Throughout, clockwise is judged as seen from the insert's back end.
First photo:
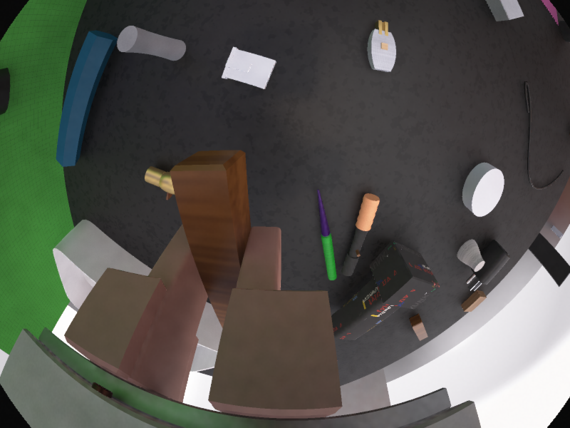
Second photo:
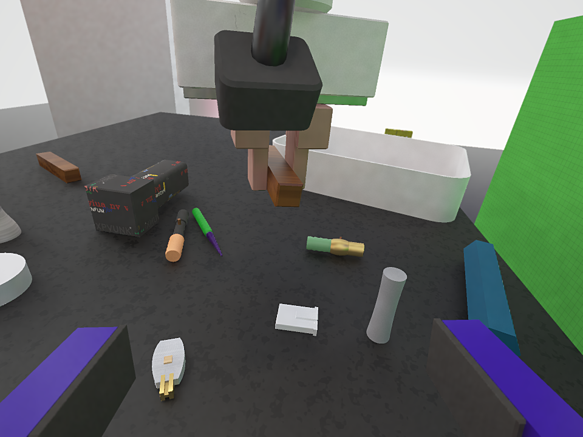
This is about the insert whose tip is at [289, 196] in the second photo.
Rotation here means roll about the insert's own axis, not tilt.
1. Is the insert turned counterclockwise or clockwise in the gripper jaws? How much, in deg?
counterclockwise, 4°
